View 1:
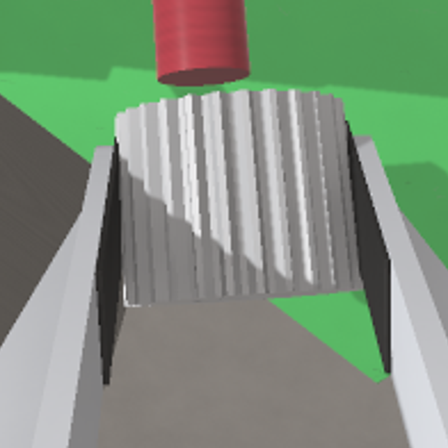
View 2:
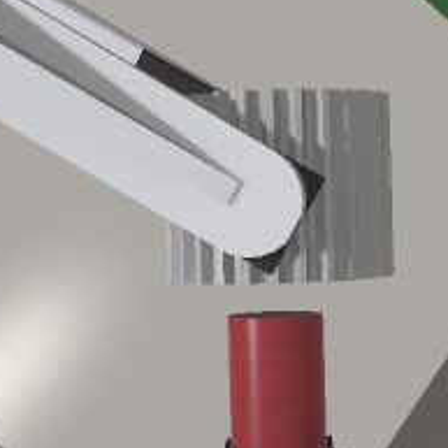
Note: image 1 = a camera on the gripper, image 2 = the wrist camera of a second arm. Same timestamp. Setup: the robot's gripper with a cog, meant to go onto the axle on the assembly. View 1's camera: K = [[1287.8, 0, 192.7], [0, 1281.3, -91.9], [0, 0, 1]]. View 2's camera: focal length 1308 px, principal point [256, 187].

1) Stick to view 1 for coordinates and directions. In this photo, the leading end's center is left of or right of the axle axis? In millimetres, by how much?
right, 3 mm
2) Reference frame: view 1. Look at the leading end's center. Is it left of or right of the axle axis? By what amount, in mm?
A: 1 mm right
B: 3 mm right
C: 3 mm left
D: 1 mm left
B
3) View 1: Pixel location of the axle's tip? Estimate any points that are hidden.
[203, 77]
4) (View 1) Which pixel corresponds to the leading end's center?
[229, 111]
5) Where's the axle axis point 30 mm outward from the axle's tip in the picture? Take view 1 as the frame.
[221, 321]
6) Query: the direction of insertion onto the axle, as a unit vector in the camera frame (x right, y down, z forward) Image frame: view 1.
[-0.07, -0.95, 0.32]
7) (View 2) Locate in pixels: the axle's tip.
[275, 314]
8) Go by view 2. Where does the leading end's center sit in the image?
[280, 277]
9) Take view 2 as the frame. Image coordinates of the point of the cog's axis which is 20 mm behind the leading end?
[276, 121]
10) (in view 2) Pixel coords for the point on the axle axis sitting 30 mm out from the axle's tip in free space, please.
[268, 77]
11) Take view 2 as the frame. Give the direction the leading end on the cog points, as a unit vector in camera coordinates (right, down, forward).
[0.03, 1.00, -0.01]
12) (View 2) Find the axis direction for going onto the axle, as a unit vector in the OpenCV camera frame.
[0.03, 1.00, -0.01]
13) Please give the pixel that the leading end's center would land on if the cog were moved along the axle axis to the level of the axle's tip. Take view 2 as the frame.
[281, 312]
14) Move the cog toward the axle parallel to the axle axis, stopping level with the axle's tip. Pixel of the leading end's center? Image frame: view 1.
[226, 75]
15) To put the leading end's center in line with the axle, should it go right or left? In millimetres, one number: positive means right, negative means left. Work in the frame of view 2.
-1
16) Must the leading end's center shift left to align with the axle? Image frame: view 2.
yes
